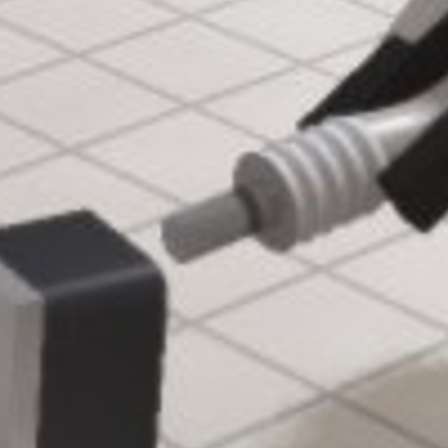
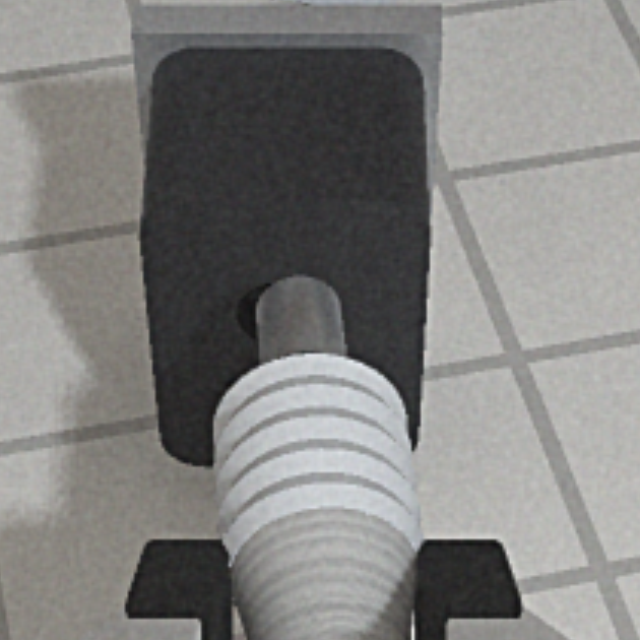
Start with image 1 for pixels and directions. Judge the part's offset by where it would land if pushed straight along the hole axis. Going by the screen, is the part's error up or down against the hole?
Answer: The error is up on the screen.
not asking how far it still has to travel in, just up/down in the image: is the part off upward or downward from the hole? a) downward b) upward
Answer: b
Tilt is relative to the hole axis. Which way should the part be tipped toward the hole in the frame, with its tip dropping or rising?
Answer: rising
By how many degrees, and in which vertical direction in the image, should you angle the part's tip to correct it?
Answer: 9° up
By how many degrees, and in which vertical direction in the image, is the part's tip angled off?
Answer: 9° down
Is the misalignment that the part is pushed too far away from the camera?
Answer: No
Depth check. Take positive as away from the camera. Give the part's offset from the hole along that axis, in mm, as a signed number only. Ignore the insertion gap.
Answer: -4.4
